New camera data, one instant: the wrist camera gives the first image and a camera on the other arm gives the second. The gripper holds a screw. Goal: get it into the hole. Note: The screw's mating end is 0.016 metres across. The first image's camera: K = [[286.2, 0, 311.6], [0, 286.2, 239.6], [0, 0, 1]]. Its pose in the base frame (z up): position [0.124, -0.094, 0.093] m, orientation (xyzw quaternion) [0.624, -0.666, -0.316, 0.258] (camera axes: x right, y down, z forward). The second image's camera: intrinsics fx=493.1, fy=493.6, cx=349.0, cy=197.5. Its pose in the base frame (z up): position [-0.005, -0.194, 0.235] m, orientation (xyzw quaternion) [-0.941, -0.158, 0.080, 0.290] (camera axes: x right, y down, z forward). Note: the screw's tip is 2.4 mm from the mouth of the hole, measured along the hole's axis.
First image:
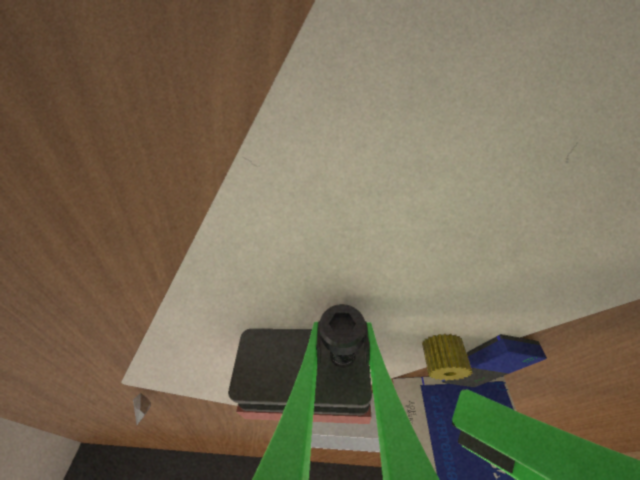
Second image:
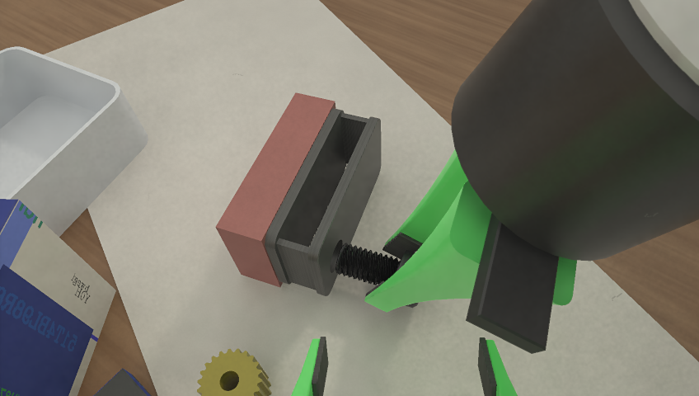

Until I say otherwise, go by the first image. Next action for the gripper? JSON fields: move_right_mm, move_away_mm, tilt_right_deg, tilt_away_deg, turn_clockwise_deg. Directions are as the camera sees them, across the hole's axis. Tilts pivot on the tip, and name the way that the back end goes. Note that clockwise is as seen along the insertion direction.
{"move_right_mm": -0.1, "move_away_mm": -0.2, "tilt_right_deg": 0, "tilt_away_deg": 0, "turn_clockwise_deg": 0}
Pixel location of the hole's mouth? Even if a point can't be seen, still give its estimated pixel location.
[342, 354]
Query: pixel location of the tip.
[342, 352]
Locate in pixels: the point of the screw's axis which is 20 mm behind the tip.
[342, 339]
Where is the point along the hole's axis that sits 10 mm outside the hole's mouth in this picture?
[342, 348]
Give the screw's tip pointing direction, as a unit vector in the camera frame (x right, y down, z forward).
[0.09, 0.67, 0.74]
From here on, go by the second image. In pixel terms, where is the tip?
[341, 258]
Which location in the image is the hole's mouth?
[336, 256]
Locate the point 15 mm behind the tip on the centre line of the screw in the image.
[370, 266]
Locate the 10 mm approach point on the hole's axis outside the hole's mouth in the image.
[356, 262]
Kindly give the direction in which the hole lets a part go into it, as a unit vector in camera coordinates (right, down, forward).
[-0.94, -0.25, 0.24]
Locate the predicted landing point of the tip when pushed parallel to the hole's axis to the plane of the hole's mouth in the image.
[336, 256]
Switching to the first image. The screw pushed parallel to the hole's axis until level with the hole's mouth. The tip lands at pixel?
[342, 354]
